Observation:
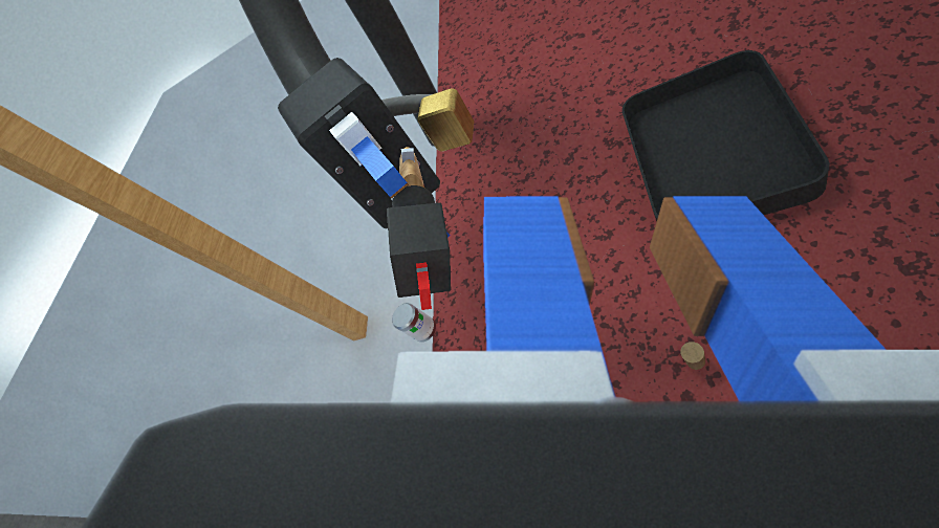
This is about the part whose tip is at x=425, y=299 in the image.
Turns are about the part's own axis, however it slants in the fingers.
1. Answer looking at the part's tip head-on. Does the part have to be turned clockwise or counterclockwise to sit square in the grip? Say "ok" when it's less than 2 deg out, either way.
counterclockwise
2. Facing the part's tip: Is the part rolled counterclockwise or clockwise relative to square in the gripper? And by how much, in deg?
clockwise, 26 deg
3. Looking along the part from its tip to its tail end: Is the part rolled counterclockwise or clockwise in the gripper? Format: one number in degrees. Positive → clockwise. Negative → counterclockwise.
+26
